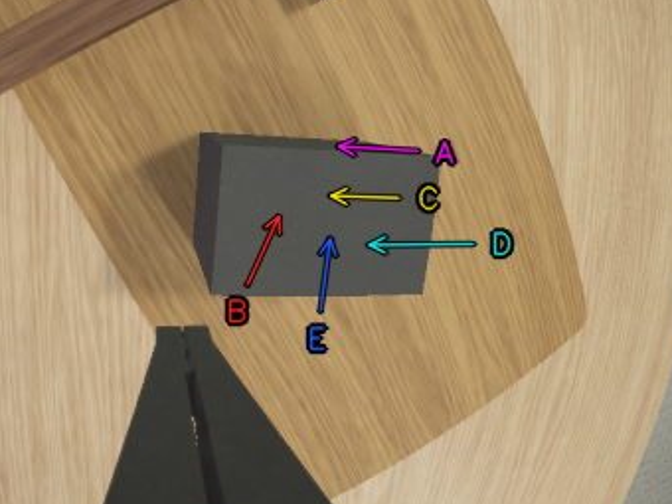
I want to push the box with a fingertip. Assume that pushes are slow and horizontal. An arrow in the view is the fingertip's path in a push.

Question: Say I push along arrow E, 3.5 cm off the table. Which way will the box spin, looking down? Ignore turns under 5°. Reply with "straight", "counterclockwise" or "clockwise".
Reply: counterclockwise
